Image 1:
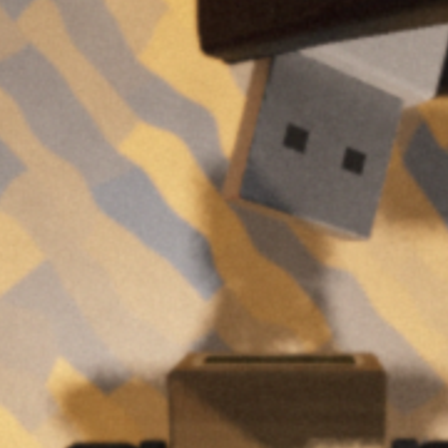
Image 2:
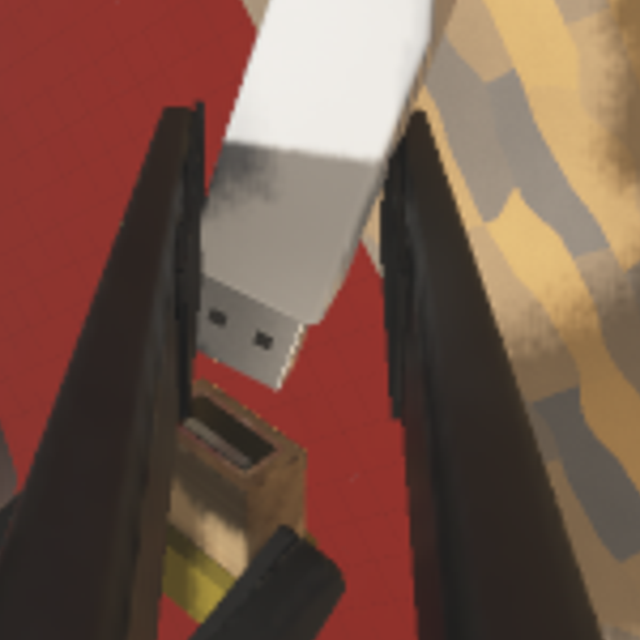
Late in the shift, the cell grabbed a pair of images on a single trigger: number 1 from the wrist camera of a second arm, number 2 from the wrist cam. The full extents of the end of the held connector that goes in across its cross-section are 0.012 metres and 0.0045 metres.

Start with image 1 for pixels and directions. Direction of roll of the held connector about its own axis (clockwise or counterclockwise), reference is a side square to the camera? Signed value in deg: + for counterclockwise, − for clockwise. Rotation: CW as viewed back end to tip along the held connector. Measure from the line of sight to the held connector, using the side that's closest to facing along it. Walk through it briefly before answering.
Across its tip, its midline runs from [228, 198] to [358, 242]
Square to the camera, that would run from [224, 202] to [367, 240]
So it's rolled about 23° counterclockwise
Answer: 23
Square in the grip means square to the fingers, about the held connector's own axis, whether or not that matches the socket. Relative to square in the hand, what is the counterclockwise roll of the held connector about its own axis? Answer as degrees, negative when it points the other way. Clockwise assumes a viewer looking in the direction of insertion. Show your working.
Across its tip, its midline runs from [228, 198] to [358, 242]
Square in the fingers, that would run from [242, 198] to [342, 241]
So it's rolled about 21° clockwise
Answer: -21
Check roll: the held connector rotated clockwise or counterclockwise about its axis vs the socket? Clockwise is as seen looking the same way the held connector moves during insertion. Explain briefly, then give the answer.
Across its tip, its midline runs from [228, 198] to [358, 242]
Matched to the socket, that would run from [224, 202] to [367, 240]
So it's rolled about 25° counterclockwise
Answer: counterclockwise
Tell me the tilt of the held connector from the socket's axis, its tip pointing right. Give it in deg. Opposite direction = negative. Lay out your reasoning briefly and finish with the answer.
Tip at [296, 221]
10 mm back along its center line: [326, 101]
If it were straight, that would be at [296, 93]
The difference has a component of 30.6 px right
At about 12.46 px/mm, that's 30.6 / 12.46 = 2.5 mm
Its back end leans asin(2.5 / 10) = 14° that way, so its tip points left
Answer: -14
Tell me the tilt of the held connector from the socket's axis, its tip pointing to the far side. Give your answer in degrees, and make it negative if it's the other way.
-7
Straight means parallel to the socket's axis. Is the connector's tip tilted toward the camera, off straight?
Yes.
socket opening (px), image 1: [279, 360]
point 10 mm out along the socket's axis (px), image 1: [278, 238]
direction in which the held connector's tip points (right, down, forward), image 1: [-0.24, 0.97, 0.03]
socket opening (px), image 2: [222, 431]
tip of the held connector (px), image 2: [234, 354]
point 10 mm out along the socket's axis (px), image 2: [221, 360]
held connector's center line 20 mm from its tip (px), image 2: [285, 214]
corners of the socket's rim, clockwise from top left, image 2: [167, 414], [201, 393], [278, 449], [244, 472]
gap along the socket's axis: 11.4 mm
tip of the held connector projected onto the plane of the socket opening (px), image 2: [235, 435]
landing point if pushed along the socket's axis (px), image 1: [296, 359]
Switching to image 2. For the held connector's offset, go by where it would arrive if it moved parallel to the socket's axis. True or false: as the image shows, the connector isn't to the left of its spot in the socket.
True
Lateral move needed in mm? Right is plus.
-1.4 mm
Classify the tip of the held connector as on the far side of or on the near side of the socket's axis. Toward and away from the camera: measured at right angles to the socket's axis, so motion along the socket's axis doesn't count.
near side
